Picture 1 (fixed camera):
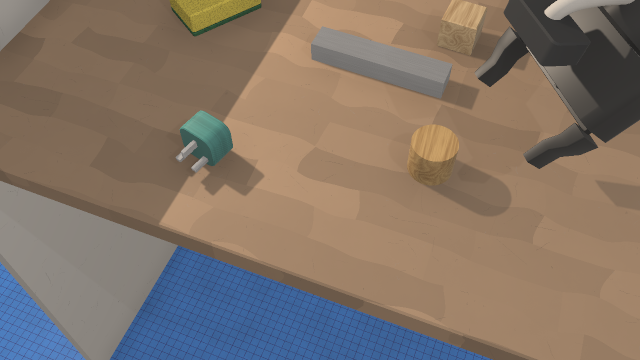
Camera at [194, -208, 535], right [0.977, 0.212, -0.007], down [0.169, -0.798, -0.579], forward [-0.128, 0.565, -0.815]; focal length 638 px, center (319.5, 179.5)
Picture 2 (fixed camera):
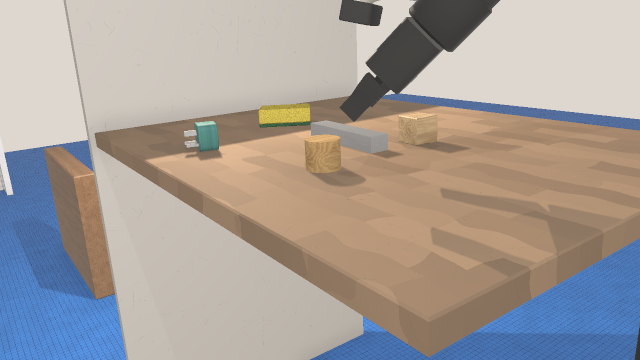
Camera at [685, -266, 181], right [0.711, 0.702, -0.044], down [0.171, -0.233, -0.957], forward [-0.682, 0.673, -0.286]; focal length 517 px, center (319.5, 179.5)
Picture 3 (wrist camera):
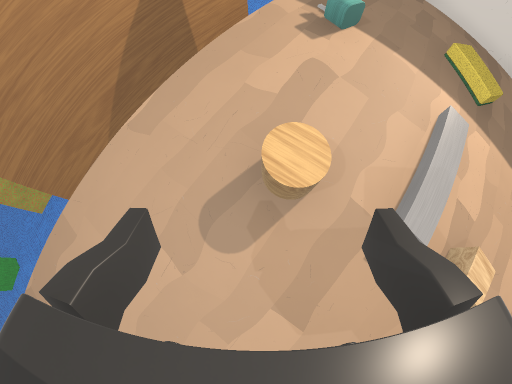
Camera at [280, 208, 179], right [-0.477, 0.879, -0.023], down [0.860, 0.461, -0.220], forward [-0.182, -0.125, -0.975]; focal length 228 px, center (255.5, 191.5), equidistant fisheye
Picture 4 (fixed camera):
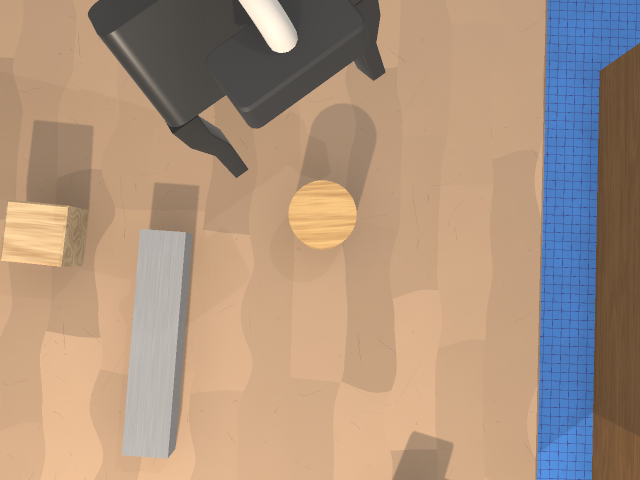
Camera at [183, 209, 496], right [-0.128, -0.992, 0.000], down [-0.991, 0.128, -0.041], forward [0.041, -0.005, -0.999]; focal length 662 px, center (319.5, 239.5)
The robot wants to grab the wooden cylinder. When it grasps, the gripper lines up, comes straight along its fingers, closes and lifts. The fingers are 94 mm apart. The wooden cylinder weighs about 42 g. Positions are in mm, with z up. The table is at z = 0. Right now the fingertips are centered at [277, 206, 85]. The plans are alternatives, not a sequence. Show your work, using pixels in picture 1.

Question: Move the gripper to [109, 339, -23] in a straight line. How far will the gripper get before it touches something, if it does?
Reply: Path of the gripper's tip: [505, 118] to [349, 75]
Height above the table: 85 mm to -23 mm
After 93 mm, a finger hits the wooden cylinder at [457, 138].
Answer: About 93 mm

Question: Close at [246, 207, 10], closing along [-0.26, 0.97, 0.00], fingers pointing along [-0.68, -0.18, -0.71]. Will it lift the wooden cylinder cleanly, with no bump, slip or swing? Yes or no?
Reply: Open fingertips: [450, 126] and [466, 199]
Their height above the table: 10 mm
Way in: clear.
The fingers overlap it by 5 mm from their tips.
They only catch its edge, so the first finger pushes it aside.
Answer: No

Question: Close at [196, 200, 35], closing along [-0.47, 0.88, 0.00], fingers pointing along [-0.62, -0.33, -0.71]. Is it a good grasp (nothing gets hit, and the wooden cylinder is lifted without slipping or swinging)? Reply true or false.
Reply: Open fingertips: [396, 109] and [429, 180]
Their height above the table: 35 mm
Way in: clear.
The fingers overlap it by 19 mm from their tips.
Width at the pads: 46 mm
Once gripped, the pads press on it head-on.
Weight: about 42 g
Center of mass: [432, 155]
The pads can hold that.
Answer: true
